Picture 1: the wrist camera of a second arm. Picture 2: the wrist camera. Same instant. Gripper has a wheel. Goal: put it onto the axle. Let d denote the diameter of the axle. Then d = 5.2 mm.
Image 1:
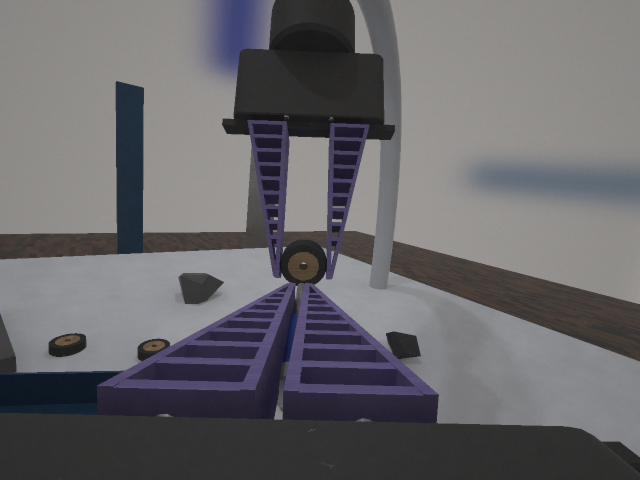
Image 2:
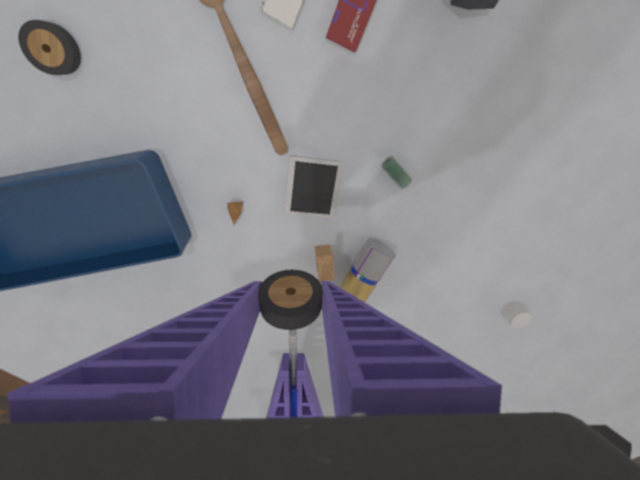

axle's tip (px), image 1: (301, 286)
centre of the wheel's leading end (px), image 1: (303, 266)
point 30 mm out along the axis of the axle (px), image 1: (303, 271)
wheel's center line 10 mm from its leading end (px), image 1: (304, 261)
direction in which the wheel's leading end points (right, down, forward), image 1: [0.01, 0.32, -0.95]
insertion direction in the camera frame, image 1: [0.01, 0.22, -0.97]
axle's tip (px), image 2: (292, 332)
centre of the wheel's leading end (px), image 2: (291, 305)
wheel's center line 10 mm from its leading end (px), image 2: (290, 292)
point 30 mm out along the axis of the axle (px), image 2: (291, 293)
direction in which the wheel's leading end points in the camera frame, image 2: [-0.03, 0.80, 0.60]
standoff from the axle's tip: 26 mm
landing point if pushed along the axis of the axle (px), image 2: (292, 339)
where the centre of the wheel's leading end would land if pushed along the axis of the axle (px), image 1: (301, 279)
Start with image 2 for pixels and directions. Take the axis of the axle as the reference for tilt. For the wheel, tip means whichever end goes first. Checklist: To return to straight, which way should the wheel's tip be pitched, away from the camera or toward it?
The tip should be pitched 5° toward the camera.
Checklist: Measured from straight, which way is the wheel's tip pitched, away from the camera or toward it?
The tip is pitched 5° away from the camera.
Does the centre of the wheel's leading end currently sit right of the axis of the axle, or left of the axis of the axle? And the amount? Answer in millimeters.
0 mm
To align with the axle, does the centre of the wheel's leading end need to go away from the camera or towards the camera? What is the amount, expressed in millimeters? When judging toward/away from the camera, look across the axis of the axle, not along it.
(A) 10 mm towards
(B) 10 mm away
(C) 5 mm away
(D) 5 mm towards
C
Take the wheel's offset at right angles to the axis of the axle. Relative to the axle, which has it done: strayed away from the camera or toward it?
toward
